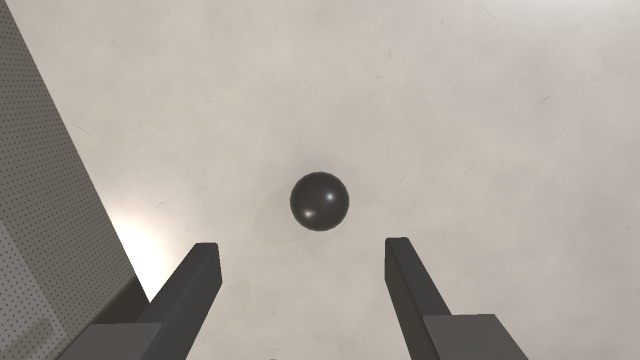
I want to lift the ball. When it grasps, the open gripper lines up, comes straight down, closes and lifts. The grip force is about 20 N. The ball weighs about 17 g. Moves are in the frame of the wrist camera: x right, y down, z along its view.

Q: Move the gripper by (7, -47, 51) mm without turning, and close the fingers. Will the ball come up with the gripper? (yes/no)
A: no

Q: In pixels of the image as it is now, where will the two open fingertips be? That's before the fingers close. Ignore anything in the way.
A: (256, 165) and (380, 161)

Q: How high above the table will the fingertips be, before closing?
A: 24 mm
